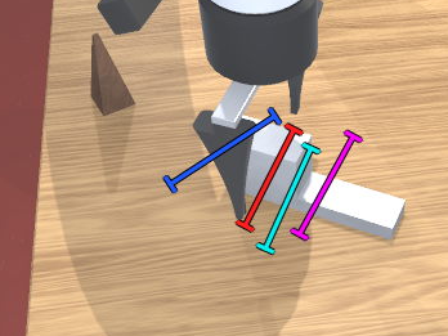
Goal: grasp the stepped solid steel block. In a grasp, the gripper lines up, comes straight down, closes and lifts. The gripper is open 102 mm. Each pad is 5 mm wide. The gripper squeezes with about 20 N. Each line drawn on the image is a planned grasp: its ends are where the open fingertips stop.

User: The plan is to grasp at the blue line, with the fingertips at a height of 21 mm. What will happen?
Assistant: A finger catches its edge, and pushes it aside.
